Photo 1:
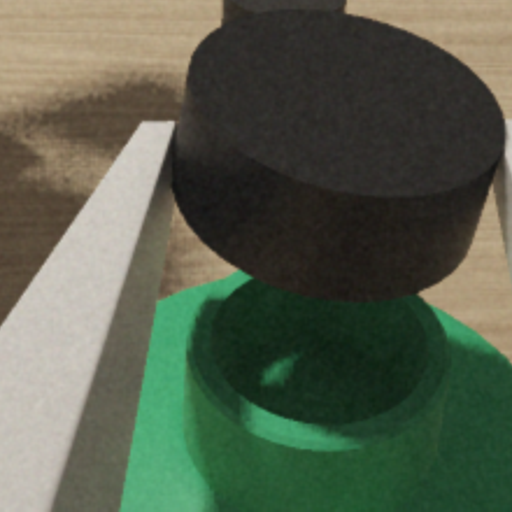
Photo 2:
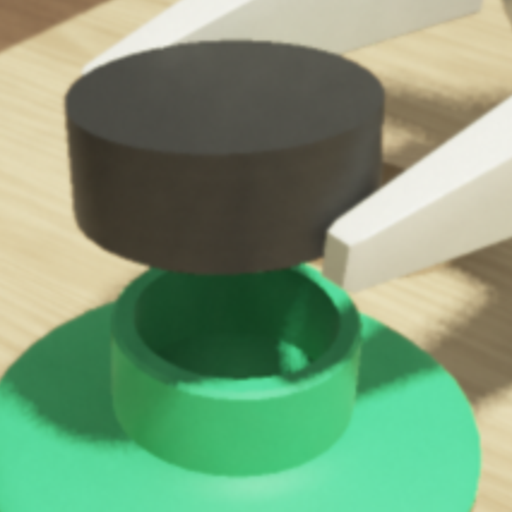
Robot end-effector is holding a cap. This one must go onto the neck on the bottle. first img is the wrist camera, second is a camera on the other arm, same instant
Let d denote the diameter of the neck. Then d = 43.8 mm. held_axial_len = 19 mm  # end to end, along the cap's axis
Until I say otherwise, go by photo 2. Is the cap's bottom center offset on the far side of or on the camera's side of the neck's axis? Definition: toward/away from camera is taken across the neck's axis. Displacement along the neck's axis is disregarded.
Camera's side
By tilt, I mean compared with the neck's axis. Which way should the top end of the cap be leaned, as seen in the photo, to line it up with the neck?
Right
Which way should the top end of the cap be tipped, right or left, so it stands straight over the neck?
It should be tipped right.
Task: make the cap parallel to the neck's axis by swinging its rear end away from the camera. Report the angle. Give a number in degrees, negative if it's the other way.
-5.6
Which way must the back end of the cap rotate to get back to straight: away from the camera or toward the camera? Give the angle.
Toward the camera, 5.6°
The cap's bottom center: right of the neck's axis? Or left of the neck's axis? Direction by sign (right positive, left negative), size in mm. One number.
-2.4
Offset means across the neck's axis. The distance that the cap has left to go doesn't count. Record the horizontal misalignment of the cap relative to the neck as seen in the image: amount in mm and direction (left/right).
2.4 mm left
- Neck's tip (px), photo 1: (319, 337)
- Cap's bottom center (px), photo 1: (324, 190)
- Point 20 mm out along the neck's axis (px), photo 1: (330, 240)
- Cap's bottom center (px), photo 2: (227, 202)
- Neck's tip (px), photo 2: (236, 315)
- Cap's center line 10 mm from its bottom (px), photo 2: (225, 144)
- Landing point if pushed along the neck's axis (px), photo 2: (222, 330)
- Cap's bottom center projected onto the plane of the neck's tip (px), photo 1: (311, 315)
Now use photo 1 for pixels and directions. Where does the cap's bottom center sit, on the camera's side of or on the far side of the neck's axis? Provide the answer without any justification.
Far side
